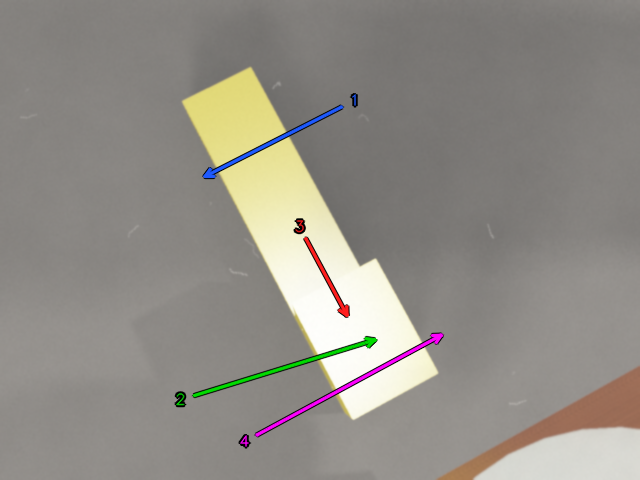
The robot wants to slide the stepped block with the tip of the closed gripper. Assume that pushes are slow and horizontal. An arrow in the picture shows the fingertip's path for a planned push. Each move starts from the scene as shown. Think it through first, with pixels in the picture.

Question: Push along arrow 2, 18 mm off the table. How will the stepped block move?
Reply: Center of mass: (323, 281)
Path: (194, 395) to (374, 340)
Looking along the push, its line passes 23 mm right of the center of mass.
Pushing on the right turns it counterclockwise.
Answer: It slides, and turns counterclockwise by about 25° (seen from above).

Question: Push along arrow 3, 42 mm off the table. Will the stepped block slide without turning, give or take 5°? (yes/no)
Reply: Center of mass: (323, 281)
Path: (305, 238) to (346, 315)
The line of the push goes through the center of mass.
That leaves almost no lever to turn it.
Answer: yes
